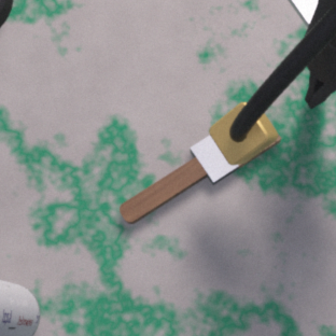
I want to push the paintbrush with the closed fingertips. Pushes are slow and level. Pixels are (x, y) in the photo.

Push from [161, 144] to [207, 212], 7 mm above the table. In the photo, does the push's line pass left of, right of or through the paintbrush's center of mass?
Left of it

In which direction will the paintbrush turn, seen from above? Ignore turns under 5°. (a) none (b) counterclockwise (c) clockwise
b
